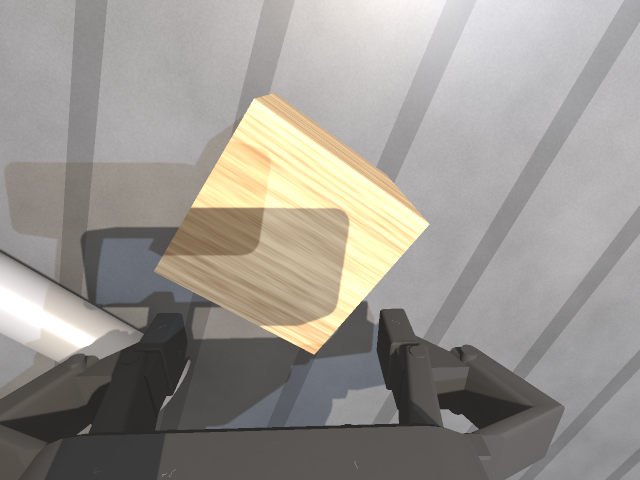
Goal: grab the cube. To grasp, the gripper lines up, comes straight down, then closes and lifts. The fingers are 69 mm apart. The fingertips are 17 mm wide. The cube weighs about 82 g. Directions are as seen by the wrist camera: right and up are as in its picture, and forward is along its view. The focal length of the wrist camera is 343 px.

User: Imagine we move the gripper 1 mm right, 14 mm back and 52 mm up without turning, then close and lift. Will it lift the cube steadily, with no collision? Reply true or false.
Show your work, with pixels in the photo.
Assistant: Open fingertips: (172, 183) and (388, 181)
Their height above the table: 24 mm
Way in: a finger hits the cube at (413, 212).
Answer: false
